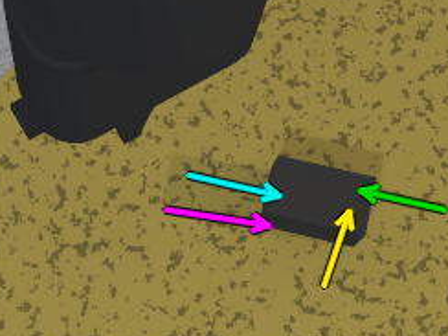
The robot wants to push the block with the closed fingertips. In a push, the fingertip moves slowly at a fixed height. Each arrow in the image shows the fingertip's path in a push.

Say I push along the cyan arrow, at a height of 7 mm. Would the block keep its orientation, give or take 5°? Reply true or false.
true
